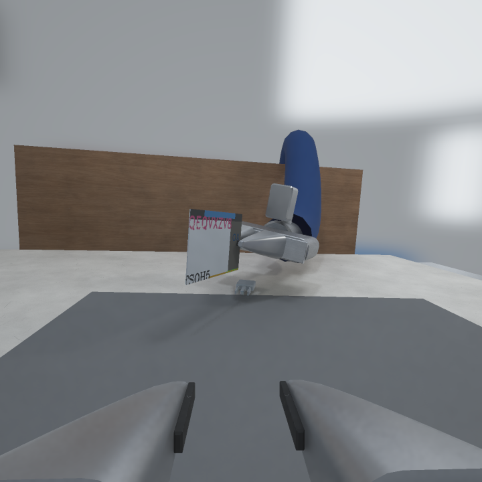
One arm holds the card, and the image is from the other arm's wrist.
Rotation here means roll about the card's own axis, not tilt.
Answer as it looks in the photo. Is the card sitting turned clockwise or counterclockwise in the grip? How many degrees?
counterclockwise, 8°
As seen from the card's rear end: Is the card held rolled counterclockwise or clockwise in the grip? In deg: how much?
clockwise, 8°
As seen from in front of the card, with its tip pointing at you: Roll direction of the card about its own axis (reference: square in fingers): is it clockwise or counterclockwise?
counterclockwise
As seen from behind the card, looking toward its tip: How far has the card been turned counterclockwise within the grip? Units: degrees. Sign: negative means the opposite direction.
-8
